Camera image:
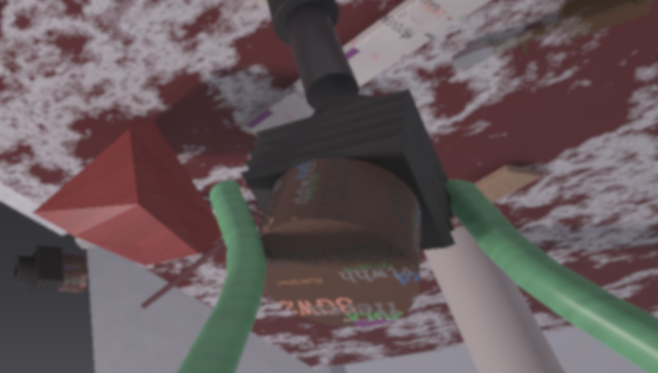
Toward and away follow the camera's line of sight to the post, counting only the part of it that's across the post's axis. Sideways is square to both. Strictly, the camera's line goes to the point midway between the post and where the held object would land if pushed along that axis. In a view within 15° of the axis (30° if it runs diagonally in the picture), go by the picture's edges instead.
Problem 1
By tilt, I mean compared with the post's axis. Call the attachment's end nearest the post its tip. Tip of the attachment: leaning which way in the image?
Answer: Right
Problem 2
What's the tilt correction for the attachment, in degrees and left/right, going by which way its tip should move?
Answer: 14° left
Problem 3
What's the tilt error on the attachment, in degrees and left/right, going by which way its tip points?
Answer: 14° right
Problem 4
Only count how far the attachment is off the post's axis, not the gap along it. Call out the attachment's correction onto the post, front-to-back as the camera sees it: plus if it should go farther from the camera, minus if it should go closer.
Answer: -4.2 mm
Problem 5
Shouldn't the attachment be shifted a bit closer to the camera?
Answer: Yes
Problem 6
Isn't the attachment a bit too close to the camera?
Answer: No
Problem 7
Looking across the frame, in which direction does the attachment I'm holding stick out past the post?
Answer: To the right.
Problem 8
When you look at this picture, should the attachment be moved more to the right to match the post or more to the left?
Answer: left
